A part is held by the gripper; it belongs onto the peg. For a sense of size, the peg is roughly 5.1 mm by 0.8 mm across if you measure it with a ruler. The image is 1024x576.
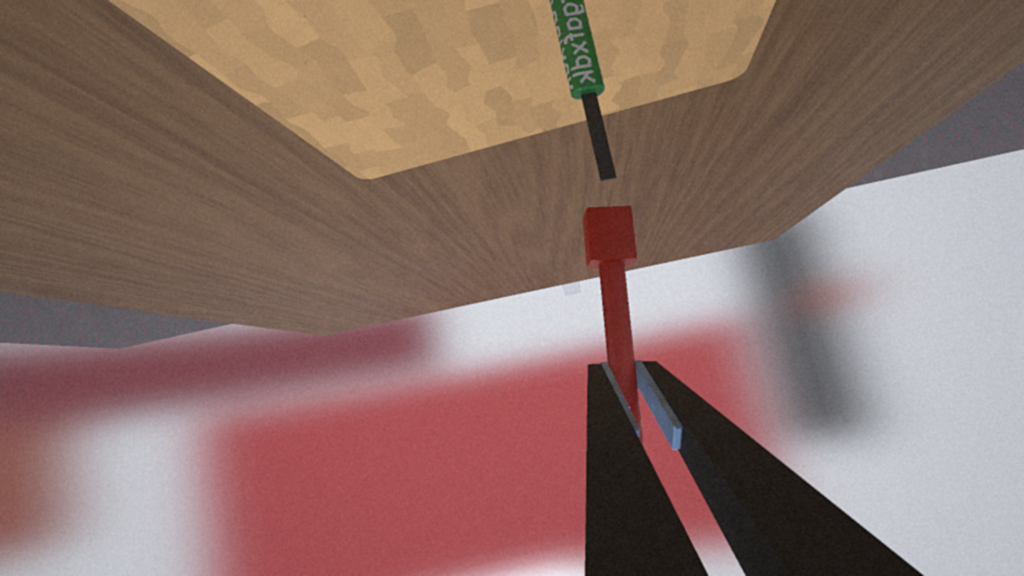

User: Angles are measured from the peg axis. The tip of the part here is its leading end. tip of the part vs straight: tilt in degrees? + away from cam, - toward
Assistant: +5°
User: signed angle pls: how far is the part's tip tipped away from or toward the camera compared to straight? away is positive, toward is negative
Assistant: +5°
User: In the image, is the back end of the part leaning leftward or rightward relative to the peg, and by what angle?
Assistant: Leftward, 7°
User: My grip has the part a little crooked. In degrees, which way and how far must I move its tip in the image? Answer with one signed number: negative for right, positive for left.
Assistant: 7°
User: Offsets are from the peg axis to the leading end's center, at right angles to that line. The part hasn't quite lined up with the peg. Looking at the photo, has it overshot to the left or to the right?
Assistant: It has overshot to the left.
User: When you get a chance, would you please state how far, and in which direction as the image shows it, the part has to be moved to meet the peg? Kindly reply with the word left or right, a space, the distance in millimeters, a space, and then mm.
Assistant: right 2.8 mm
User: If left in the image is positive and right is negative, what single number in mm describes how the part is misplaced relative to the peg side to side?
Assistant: +2.8 mm
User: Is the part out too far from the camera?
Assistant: No
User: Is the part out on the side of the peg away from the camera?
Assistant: No
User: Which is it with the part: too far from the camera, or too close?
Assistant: Too close to the camera, 6.6 mm.
